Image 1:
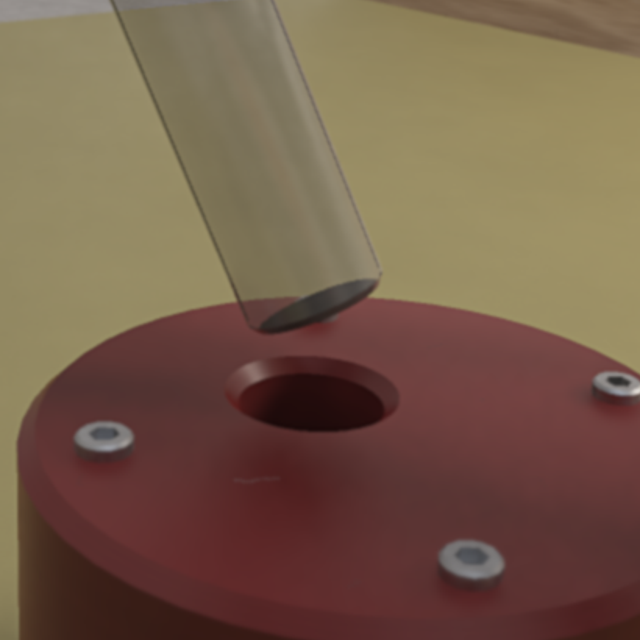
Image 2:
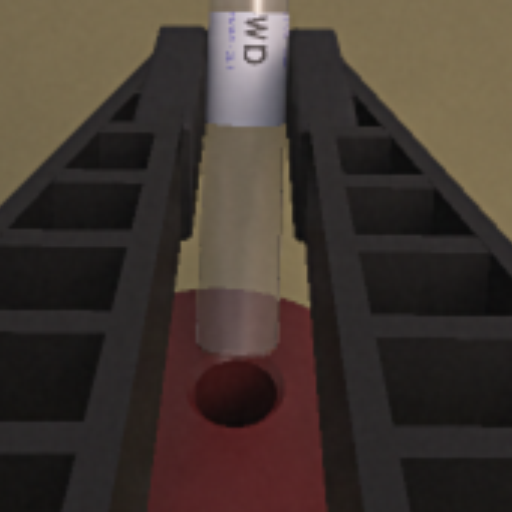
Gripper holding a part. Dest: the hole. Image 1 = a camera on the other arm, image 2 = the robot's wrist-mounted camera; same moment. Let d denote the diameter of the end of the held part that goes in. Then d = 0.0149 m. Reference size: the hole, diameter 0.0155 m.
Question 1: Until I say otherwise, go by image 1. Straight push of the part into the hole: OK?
No. Tilt the part's top 26 degrees to the right and 8 degrees nearer to the camera, pivoting on its leading end. Then guide it straight in.
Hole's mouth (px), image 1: [312, 391]
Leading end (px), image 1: [318, 306]
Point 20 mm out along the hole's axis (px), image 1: [325, 209]
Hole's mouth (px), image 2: [235, 386]
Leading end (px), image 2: [236, 346]
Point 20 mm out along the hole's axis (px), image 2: [237, 301]
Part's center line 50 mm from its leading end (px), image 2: [247, 68]
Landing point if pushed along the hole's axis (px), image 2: [235, 386]
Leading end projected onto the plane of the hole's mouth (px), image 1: [312, 391]

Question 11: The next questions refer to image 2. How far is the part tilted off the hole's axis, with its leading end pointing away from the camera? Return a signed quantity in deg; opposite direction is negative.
-27

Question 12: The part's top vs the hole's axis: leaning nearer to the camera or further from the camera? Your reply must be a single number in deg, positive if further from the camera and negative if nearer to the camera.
27
